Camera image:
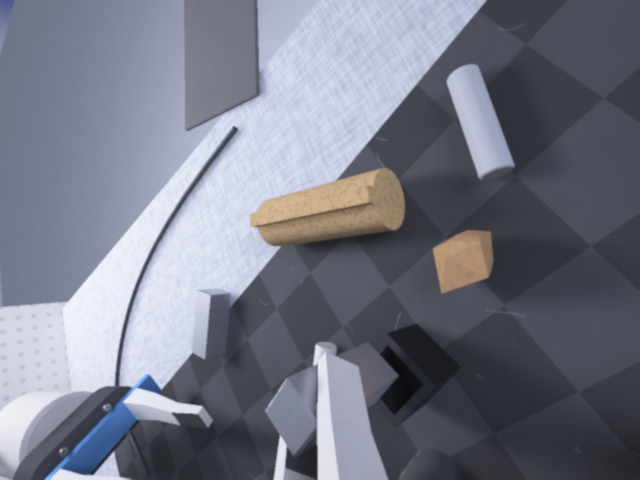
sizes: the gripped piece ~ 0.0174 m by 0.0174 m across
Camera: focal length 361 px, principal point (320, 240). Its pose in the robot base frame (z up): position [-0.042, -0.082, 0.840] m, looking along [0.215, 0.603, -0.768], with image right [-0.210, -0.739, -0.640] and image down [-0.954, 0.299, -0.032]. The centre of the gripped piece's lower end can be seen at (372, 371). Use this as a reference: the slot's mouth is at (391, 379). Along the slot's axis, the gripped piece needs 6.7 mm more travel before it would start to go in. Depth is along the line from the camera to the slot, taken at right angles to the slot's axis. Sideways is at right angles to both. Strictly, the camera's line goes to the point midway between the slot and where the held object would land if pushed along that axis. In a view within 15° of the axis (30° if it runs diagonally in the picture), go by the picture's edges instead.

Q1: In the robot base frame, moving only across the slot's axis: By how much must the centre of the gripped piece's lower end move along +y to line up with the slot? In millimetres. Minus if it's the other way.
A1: -3.4

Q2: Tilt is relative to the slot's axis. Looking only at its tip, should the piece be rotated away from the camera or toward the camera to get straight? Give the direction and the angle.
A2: Away from the camera, 2°

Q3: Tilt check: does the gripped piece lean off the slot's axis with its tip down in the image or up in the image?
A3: up

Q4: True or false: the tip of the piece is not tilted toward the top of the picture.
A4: False

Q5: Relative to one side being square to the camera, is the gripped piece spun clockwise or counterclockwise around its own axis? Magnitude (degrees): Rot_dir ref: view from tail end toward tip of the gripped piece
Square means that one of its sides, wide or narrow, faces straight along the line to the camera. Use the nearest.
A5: counterclockwise, 16°

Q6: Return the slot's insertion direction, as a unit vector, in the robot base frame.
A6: [0.00, 0.00, -1.00]

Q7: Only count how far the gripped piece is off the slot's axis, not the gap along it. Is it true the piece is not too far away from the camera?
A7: No

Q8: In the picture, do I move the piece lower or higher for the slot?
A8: Move it lower in the picture.

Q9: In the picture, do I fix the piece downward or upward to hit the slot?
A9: Fix it downward in the picture.

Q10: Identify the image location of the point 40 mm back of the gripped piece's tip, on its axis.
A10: (306, 409)

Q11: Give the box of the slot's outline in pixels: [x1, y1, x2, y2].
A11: [361, 344, 423, 416]

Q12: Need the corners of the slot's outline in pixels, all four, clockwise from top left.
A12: (387, 344), (423, 384), (394, 416), (361, 375)

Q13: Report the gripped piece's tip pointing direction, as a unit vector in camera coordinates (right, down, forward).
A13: [0.65, -0.03, 0.76]

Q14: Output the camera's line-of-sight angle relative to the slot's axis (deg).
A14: 34°

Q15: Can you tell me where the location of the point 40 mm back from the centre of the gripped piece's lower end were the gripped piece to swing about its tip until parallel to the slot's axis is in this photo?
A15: (307, 402)

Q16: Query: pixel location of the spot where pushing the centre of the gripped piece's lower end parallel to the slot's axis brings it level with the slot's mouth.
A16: (381, 367)
